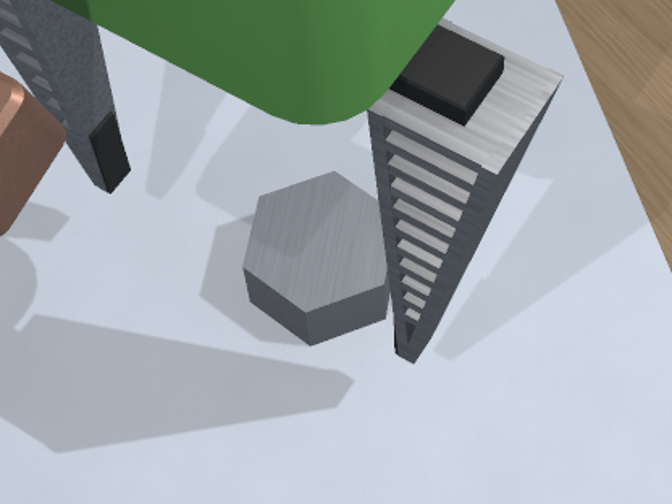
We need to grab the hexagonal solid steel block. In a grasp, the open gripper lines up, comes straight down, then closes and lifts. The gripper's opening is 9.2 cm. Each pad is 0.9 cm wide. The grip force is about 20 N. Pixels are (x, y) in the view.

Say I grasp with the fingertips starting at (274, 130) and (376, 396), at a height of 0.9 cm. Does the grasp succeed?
Yes
